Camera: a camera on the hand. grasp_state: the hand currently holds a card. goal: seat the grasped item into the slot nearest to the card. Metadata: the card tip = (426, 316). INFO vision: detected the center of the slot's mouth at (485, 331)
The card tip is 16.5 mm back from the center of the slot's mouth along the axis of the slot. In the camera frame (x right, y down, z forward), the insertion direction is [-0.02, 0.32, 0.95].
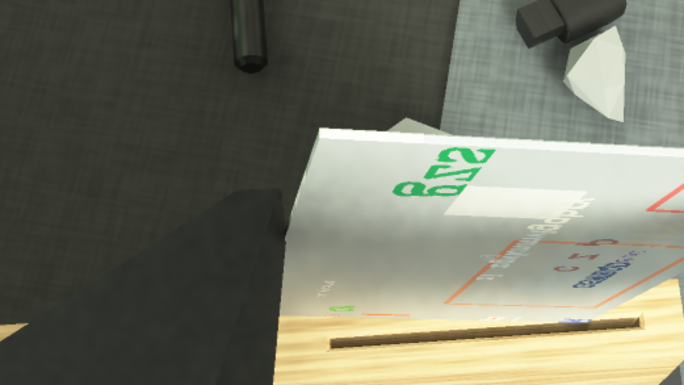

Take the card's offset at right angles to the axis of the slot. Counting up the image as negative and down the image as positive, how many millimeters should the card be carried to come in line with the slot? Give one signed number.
-2 mm

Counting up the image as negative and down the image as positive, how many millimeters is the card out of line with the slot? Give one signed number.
+2 mm

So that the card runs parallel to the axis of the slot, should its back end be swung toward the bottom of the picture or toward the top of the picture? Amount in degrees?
Up, 4°

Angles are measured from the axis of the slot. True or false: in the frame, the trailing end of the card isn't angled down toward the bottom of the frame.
False

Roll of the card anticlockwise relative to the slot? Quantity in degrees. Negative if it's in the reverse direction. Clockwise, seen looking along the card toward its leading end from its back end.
-3

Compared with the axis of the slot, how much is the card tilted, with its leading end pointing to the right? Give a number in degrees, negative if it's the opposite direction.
-10

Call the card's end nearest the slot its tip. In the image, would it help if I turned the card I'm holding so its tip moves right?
Yes
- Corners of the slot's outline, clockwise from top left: (332, 337), (637, 316), (638, 326), (332, 347)
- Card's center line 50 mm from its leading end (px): (509, 242)
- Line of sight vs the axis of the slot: 15°
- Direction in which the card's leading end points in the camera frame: [-0.20, 0.24, 0.95]
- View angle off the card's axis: 16°
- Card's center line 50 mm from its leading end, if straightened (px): (434, 209)
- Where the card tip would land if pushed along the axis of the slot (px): (424, 341)
